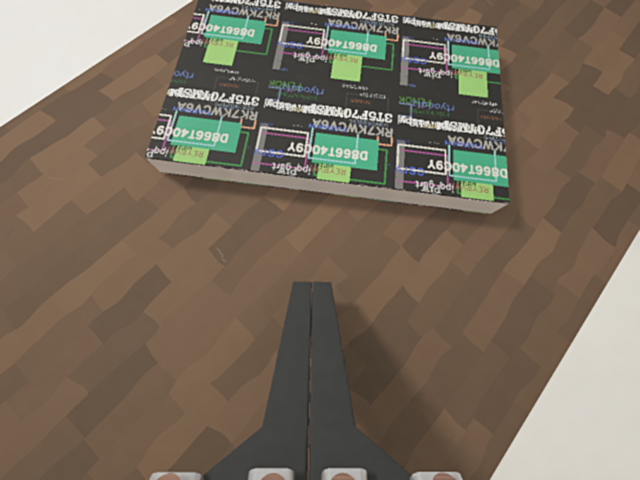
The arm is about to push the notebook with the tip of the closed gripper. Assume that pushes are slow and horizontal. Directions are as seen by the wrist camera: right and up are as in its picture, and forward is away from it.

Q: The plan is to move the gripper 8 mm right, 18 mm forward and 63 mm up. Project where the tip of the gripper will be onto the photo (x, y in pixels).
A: (331, 139)

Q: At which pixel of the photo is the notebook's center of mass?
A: (337, 96)

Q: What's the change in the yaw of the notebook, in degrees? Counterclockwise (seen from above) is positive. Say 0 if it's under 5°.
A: 0
